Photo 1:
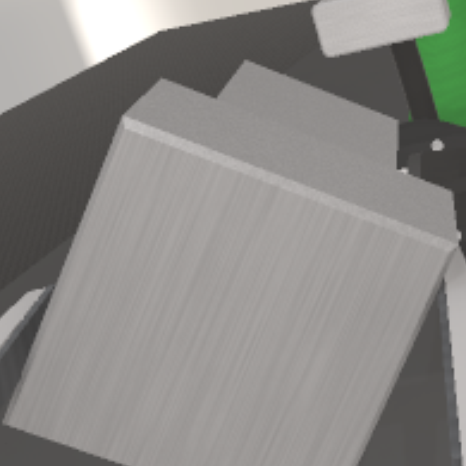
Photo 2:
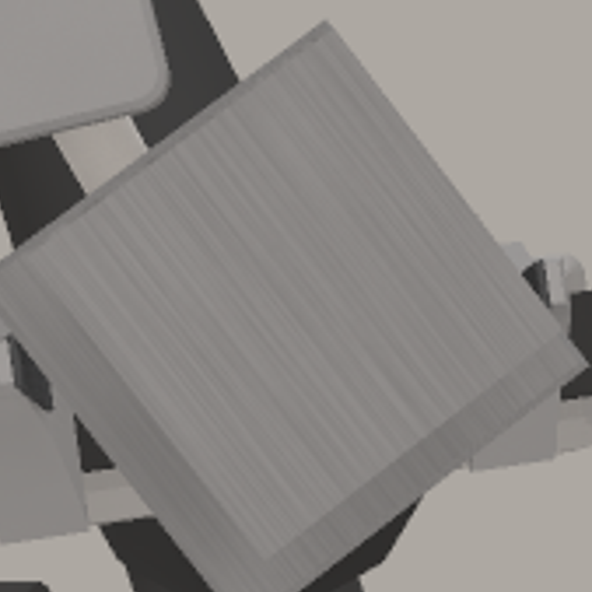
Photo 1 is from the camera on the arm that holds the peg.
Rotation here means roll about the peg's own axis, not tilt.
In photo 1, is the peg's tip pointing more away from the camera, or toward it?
Away

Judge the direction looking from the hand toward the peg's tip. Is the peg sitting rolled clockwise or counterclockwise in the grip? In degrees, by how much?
Clockwise, 29°

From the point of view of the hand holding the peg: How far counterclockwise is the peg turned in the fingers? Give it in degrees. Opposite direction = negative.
-29

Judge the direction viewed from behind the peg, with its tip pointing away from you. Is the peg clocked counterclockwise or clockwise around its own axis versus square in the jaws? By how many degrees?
Clockwise, 29°

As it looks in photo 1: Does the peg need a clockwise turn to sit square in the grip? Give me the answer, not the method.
No
